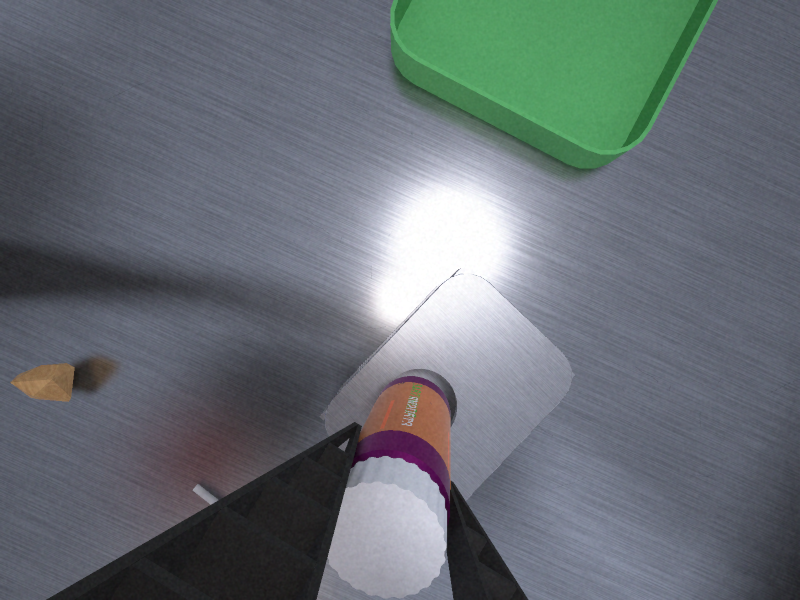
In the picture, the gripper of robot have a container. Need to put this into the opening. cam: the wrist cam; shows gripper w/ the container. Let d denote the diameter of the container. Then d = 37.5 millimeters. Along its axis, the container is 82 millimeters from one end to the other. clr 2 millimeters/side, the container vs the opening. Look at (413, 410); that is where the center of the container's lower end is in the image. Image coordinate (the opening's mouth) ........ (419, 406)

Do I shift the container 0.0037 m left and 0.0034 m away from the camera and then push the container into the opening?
Not yet. That move goes the wrong way. Swing the container's tail end 9 degrees right and 6 degrees towards the camera, pivoting on its leading end. Shift the container 0.0037 m right and 0.0034 m away from the camera. Then guide it straight in.

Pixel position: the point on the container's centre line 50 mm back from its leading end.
(398, 470)

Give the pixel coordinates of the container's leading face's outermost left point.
(381, 412)

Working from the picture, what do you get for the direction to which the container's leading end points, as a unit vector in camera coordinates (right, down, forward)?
[0.14, -0.13, 0.98]

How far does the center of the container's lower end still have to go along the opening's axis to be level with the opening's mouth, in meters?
0.0153 m

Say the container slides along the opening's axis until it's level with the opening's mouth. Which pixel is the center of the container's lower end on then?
(412, 401)
